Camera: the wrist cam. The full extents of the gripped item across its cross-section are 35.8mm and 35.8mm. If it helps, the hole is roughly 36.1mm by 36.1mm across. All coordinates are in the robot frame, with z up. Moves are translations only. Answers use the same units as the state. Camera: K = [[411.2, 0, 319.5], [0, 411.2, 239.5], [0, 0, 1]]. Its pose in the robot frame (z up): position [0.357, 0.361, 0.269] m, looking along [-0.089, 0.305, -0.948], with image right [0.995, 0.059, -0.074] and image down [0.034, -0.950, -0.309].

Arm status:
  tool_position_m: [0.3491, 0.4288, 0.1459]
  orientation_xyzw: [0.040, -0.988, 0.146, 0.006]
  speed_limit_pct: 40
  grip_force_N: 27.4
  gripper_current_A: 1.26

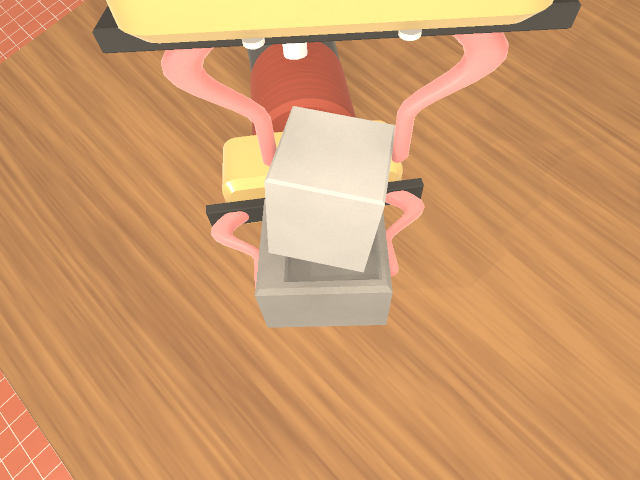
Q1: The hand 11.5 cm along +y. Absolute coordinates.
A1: [0.3491, 0.5438, 0.1459]
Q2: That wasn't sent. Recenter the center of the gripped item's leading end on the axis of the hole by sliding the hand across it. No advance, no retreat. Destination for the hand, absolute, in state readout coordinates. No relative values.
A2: [0.3516, 0.4288, 0.1459]
